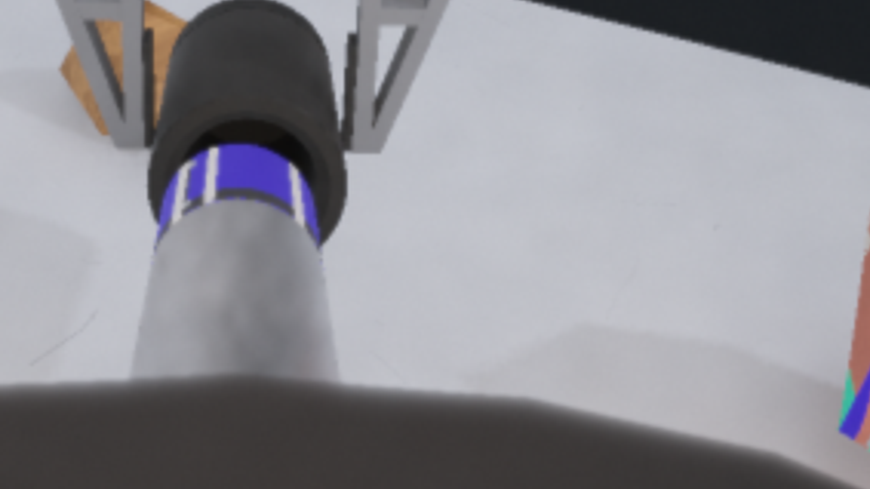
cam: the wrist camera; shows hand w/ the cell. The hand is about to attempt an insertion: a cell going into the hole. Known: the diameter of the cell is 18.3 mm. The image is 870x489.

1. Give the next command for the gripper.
Tilt the cell's tail end 6.9 deg to the far side, pivoting on its tip. Move the cell 1.1 mm right and 4.9 mm to the far side. Then guide it straight in.
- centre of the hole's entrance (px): (247, 188)
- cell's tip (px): (238, 216)
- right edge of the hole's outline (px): (317, 190)
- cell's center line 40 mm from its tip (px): (235, 357)
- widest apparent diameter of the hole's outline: 140 px
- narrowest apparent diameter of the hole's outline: 127 px
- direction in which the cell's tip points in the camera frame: [0.02, -0.21, 0.98]
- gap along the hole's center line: 19.0 mm
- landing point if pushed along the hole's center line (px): (240, 154)
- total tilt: 6.9 deg
